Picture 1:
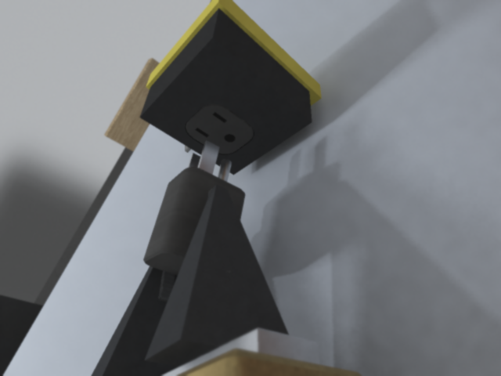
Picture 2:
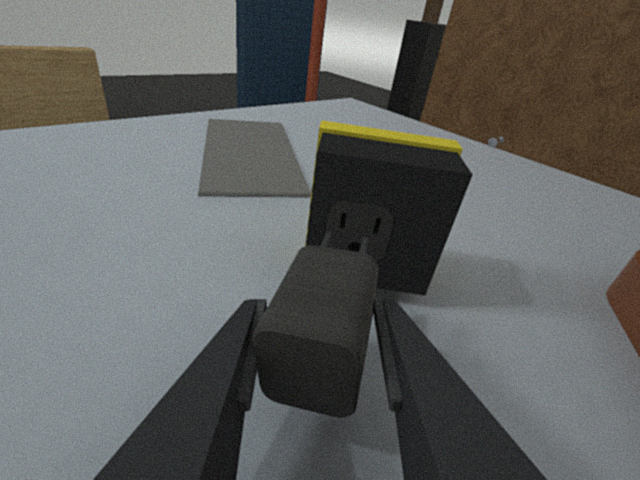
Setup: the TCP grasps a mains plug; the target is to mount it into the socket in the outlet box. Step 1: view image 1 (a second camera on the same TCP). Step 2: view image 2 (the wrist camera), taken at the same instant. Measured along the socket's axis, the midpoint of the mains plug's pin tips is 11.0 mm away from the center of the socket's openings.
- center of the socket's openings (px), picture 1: (219, 131)
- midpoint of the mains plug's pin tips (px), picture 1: (215, 155)
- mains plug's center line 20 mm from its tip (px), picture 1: (205, 194)
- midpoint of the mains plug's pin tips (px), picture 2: (346, 254)
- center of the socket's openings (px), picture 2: (357, 234)
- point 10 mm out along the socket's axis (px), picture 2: (357, 250)
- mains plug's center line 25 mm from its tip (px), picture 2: (330, 300)
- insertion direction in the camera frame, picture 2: [0.09, -0.55, 0.83]
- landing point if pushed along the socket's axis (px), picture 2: (347, 237)
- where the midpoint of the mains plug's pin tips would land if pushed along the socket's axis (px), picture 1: (218, 137)
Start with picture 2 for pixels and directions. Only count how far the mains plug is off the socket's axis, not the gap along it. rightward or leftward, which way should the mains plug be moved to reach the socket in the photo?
rightward
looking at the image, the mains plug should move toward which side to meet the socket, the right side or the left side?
the right side
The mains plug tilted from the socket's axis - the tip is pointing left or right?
right
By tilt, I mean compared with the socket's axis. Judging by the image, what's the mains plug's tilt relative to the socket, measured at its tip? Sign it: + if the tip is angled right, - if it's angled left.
9°
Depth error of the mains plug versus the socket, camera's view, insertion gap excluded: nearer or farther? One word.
farther
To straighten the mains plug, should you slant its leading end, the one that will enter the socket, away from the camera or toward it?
toward
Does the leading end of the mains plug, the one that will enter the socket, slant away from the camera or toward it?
away
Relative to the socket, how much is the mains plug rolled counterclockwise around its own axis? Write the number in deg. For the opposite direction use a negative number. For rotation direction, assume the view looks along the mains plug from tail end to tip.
7
